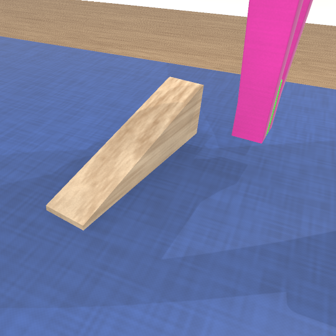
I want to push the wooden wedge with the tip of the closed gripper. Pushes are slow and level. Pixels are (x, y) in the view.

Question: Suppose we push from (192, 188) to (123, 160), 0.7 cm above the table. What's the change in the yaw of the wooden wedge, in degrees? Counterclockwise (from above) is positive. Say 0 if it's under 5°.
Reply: -24
